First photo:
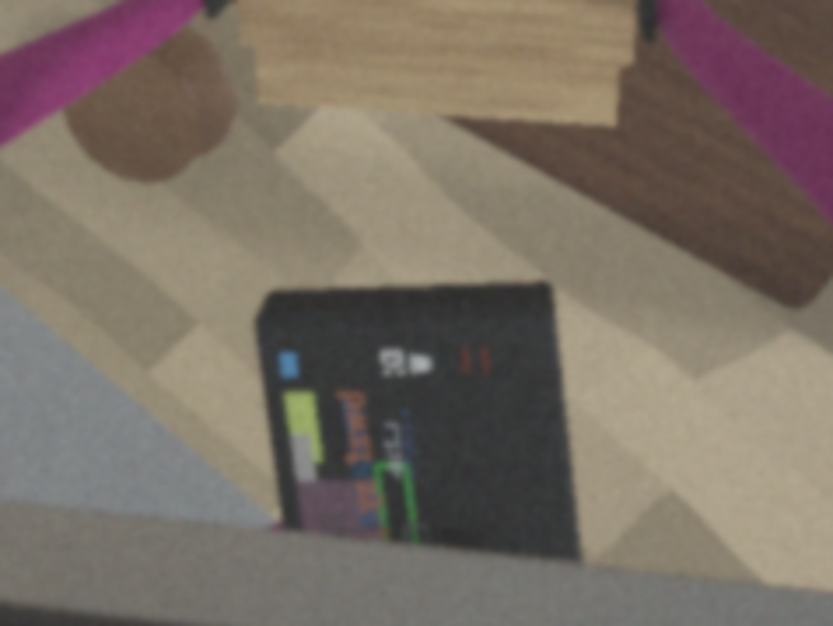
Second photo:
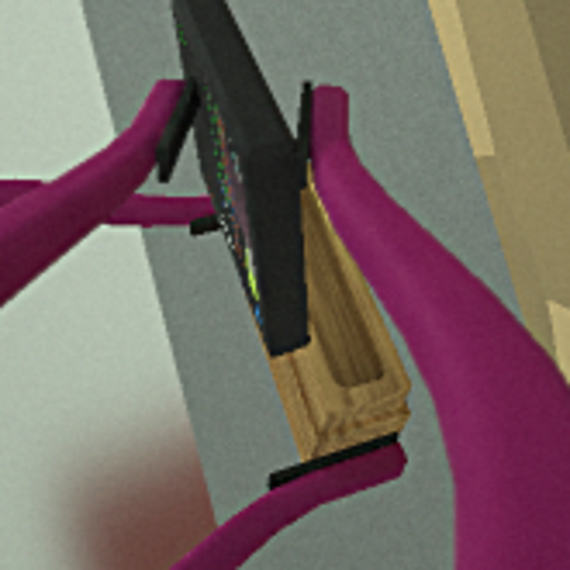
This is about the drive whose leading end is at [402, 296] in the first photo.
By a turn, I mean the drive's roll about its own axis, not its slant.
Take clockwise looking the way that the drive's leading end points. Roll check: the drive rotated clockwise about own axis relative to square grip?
no

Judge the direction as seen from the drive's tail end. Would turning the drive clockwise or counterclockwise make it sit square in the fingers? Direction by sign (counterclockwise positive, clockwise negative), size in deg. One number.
-24

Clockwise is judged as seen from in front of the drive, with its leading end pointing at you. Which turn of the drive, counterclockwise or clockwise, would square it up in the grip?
counterclockwise
